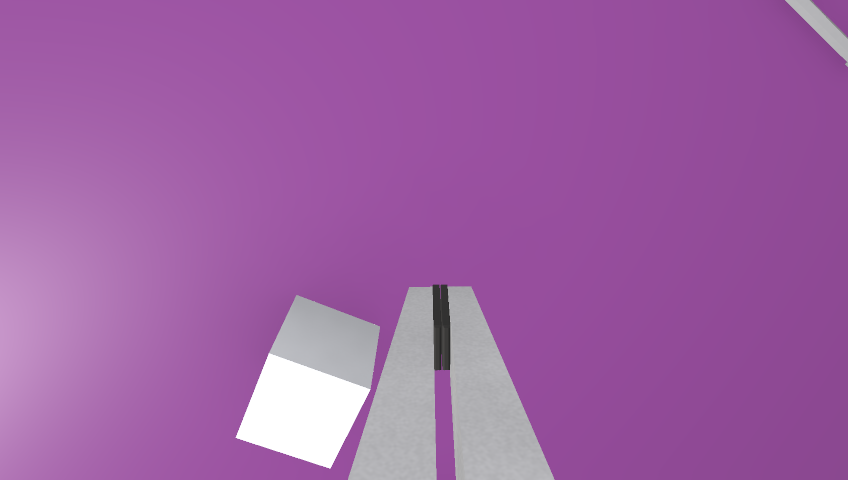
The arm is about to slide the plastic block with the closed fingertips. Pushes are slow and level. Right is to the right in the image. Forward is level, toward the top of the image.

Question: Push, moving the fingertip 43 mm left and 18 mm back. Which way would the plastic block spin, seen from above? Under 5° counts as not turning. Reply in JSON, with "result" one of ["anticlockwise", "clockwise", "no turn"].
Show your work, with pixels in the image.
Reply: The push goes from (440, 304) to (282, 361).
In the image, it goes mostly left.
The center of mass is at (312, 378). Projected to the push's height, it's at (305, 401).
The push's line passes above the center of mass.
Pushing left, above the center of mass, turns it counterclockwise.
Answer: {"result": "anticlockwise"}
